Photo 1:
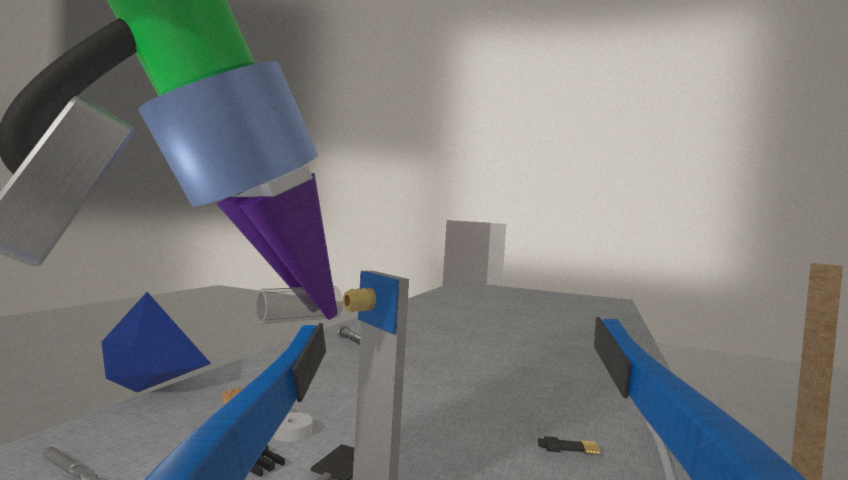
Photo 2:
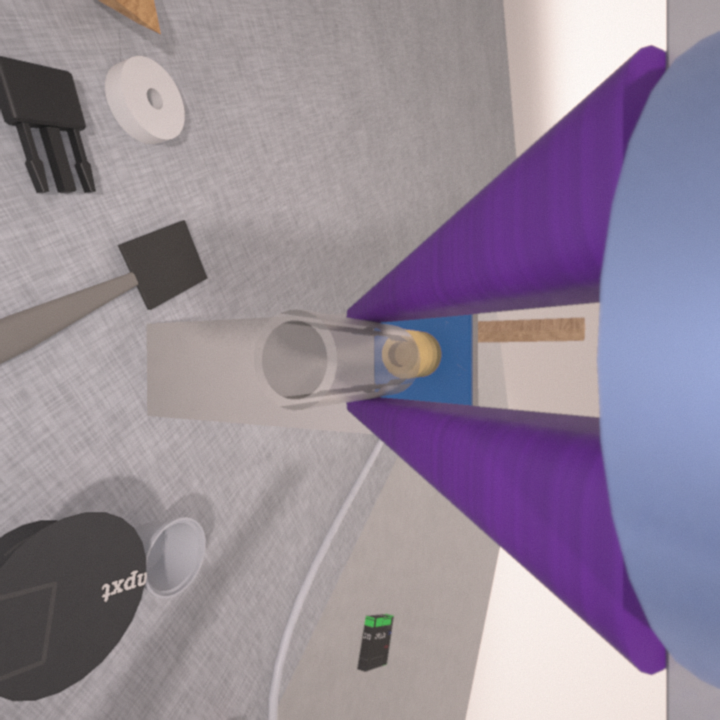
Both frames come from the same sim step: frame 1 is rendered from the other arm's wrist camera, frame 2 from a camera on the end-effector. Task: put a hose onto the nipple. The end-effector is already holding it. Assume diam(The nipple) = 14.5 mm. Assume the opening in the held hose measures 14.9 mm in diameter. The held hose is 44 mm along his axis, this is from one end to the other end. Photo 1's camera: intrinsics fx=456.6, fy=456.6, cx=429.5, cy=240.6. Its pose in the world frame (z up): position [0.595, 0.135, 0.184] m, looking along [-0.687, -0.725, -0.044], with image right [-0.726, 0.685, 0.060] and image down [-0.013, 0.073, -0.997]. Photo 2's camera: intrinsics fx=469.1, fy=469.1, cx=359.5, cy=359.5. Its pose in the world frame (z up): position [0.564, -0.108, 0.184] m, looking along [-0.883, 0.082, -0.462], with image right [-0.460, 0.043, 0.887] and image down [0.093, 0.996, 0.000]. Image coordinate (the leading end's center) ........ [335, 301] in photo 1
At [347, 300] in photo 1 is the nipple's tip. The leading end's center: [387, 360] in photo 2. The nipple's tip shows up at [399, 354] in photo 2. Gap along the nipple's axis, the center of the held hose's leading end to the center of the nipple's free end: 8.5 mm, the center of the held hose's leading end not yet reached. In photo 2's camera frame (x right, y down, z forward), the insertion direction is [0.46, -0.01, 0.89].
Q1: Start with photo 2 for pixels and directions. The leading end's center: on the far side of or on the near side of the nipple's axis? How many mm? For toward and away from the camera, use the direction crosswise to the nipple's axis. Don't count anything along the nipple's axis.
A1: 0.0 mm
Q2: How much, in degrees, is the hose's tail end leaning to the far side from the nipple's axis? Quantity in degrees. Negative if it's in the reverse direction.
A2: 0
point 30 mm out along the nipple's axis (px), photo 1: [299, 304]
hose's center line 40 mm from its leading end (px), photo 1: [268, 306]
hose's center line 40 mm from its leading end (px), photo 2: [305, 360]
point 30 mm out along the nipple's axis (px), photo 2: [349, 354]
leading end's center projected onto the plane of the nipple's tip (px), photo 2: [399, 359]
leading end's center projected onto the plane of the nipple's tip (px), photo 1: [348, 301]
